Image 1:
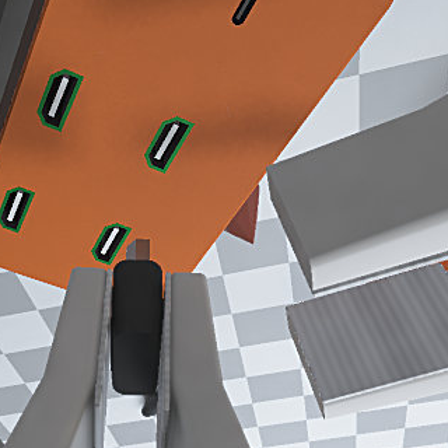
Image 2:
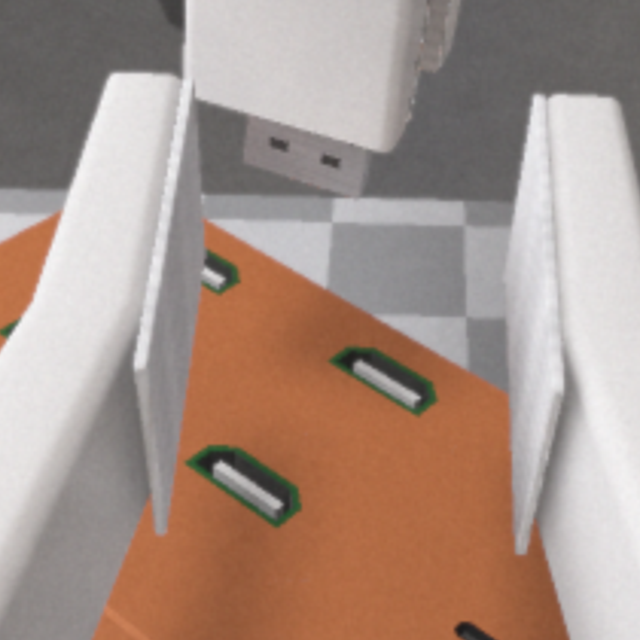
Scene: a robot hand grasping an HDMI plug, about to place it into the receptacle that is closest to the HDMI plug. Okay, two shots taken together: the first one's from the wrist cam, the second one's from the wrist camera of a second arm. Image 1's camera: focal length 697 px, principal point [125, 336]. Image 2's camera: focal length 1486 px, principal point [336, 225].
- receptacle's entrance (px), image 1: [166, 144]
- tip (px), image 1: [136, 265]
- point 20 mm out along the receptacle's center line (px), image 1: [162, 196]
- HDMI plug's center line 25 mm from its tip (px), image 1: [135, 354]
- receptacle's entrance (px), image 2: [248, 480]
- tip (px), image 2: [306, 171]
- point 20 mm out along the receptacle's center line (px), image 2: [253, 364]
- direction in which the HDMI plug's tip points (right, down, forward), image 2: [-0.14, 0.76, 0.64]
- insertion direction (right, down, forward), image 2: [-0.06, 0.81, 0.58]
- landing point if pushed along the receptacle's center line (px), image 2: [288, 466]
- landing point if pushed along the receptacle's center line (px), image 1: [149, 129]
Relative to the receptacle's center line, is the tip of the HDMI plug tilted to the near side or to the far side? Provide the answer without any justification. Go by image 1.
far side
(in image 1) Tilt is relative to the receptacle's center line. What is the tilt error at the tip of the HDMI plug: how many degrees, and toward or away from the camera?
6° away from the camera
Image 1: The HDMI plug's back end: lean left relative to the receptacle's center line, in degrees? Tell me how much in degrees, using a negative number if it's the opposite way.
-3
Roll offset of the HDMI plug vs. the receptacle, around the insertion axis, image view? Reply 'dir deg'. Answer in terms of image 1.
ccw 22
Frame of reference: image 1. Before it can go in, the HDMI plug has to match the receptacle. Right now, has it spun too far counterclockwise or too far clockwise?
counterclockwise
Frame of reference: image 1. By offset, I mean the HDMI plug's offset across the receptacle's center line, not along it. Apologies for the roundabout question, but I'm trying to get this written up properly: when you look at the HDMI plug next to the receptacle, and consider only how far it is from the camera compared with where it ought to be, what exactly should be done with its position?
Move it farther from the camera
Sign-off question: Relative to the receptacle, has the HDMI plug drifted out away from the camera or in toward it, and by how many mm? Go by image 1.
In toward the camera, 4 mm
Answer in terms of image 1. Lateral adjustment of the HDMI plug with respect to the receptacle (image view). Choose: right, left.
Right
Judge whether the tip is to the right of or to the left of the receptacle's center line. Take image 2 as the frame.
right
